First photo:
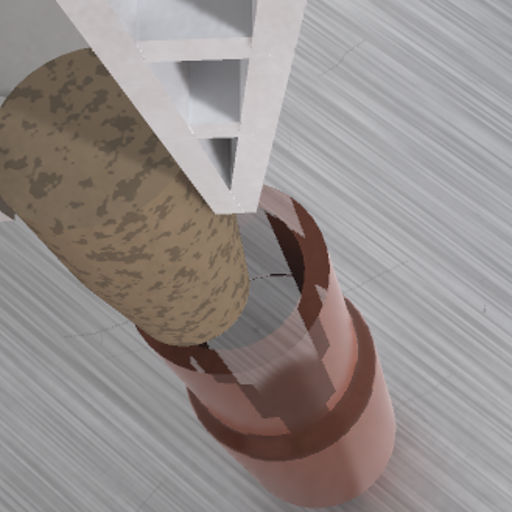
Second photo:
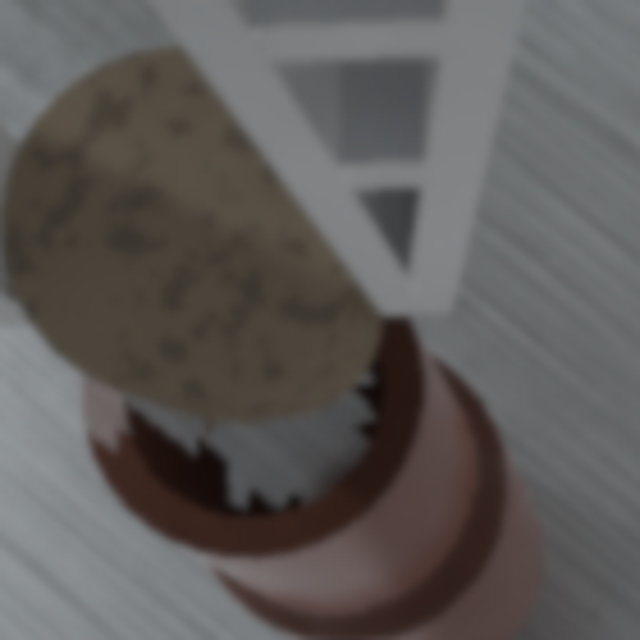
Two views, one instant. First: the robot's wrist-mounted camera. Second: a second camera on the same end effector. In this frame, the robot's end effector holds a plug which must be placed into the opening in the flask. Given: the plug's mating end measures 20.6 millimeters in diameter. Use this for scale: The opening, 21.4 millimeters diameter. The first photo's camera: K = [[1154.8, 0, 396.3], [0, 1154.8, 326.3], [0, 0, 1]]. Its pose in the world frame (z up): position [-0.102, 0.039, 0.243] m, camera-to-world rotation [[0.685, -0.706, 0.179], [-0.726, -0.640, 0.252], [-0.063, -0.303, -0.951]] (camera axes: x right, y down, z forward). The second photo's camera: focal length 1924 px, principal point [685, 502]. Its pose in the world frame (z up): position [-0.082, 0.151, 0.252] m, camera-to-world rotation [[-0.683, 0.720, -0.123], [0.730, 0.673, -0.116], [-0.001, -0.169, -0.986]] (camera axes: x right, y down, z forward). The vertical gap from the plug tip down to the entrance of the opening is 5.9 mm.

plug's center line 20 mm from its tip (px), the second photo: [235, 274]
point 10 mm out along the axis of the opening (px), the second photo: [224, 359]
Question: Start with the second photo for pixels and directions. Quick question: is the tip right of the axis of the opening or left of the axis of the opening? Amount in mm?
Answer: 3.4 mm right
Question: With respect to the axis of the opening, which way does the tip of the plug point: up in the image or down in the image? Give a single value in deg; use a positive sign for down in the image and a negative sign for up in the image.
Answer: -6.1
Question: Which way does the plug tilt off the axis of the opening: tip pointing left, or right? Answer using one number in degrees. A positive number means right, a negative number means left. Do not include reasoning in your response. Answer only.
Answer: -2.8
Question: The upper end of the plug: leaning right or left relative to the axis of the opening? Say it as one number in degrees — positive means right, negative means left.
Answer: 2.8
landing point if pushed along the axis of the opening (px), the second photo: [296, 338]
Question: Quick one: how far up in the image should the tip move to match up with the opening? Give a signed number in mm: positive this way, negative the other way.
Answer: -4.3
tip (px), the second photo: [281, 319]
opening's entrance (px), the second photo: [253, 389]
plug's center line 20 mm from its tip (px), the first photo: [142, 215]
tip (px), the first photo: [190, 290]
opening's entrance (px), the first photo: [226, 274]
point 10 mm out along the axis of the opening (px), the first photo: [210, 247]
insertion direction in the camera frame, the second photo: [0.00, 0.17, 0.99]
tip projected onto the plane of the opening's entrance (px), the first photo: [200, 304]
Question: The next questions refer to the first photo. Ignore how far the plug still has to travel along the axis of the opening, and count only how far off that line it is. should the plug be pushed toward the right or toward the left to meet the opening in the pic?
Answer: toward the right
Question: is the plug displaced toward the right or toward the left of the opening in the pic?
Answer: toward the left
